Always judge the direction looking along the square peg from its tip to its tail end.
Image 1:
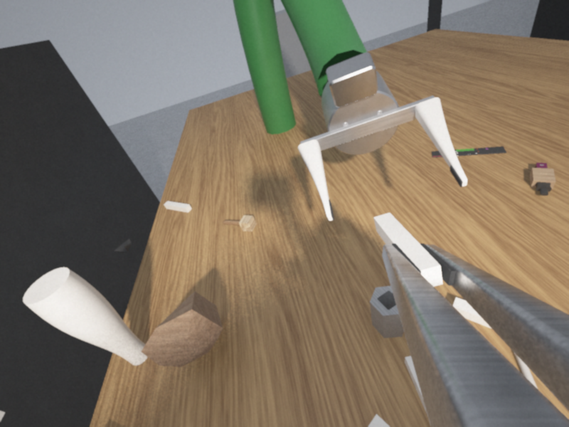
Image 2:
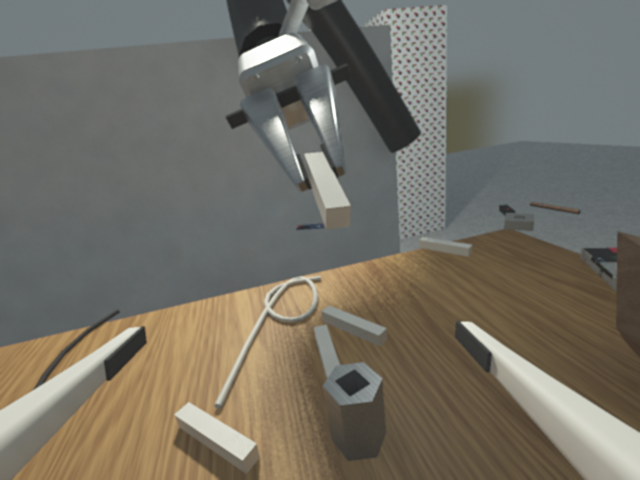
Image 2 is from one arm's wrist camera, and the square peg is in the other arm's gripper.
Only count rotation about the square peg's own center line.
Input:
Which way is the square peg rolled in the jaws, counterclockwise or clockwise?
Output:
clockwise
